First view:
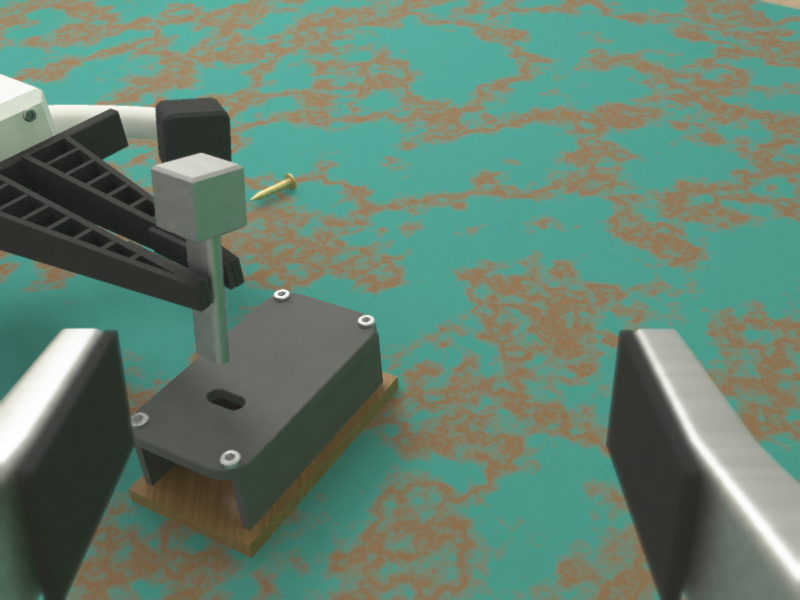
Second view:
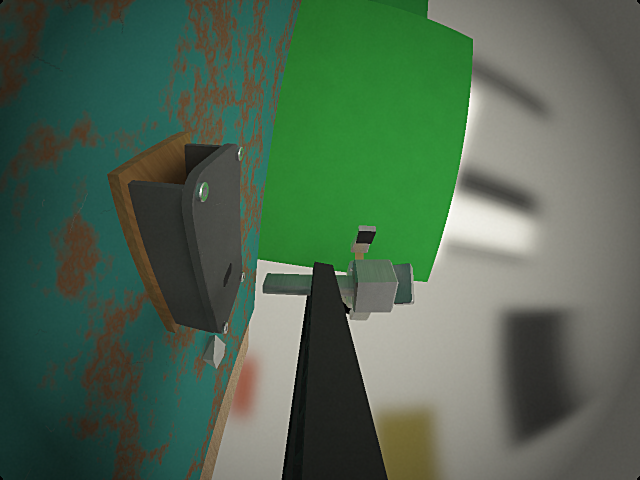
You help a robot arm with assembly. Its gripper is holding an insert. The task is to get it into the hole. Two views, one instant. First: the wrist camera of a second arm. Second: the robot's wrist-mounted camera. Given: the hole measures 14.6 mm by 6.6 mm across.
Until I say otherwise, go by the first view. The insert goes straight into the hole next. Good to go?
No. Tilt the insert's tail end 7 deg left and 8 deg closer to the camera, pivoting on its tip. Twist it 9 deg counterclockwise, as seen from its tail end. Shift the insert 0.9 mm right and 1.1 mm farther from the camera. Then guide it straight in.
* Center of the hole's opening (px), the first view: (225, 399)
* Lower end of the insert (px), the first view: (212, 355)
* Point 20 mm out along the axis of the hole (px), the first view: (214, 351)
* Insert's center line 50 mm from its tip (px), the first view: (200, 206)
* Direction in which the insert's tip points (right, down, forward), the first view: [-0.02, 0.90, 0.44]
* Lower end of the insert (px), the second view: (265, 283)
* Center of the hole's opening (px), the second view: (228, 274)
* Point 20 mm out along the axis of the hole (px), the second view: (266, 281)
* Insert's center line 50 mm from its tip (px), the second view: (367, 285)
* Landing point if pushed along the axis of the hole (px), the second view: (228, 276)
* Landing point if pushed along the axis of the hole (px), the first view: (223, 401)
